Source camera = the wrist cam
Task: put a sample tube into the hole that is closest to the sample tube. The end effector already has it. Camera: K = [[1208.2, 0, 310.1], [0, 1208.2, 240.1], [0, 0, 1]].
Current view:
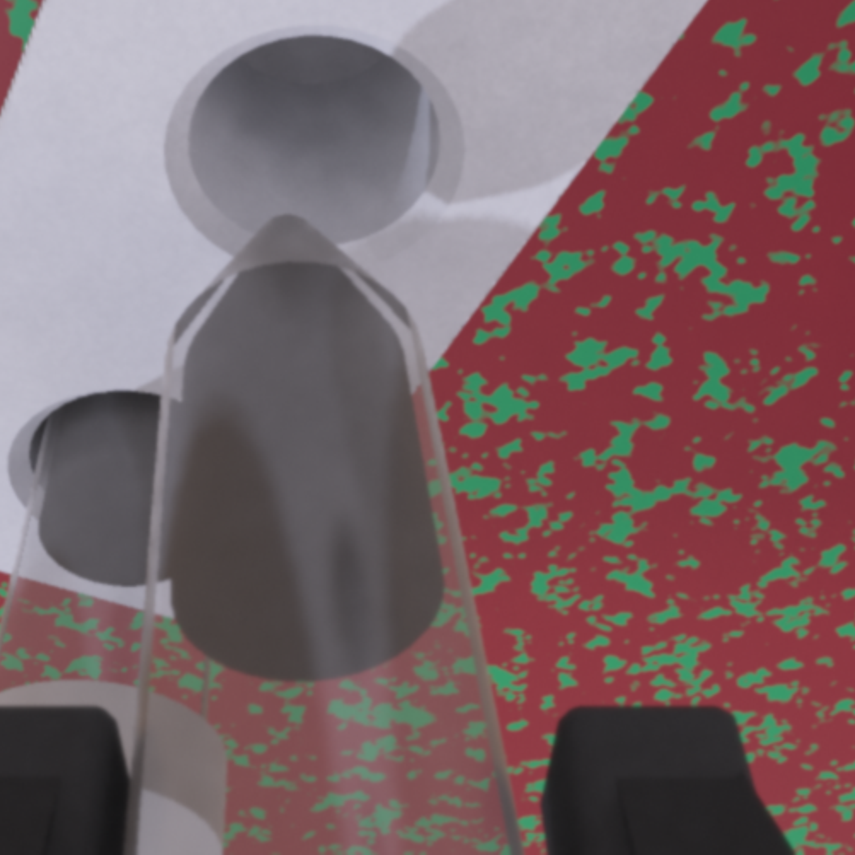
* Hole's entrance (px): [314, 159]
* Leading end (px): [287, 237]
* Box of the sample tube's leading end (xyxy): [259, 214, 314, 260]
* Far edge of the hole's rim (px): [313, 259]
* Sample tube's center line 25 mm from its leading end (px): [297, 424]
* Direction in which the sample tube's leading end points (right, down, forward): [-0.05, -0.56, 0.83]
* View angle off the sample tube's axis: 33.8°
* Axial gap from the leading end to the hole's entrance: 2.3 mm
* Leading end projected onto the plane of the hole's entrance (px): [287, 222]
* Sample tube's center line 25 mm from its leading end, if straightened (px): [284, 441]
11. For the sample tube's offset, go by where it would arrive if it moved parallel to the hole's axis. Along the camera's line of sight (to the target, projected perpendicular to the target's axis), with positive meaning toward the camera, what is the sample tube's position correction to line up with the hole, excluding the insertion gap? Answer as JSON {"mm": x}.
{"mm": 7.0}
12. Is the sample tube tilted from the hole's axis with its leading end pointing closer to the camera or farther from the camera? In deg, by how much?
3.8° farther
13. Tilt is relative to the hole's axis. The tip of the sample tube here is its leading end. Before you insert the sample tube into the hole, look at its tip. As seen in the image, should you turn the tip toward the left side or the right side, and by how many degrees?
The right side, 2.4 degrees
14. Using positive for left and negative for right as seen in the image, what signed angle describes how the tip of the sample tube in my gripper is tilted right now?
2.4°
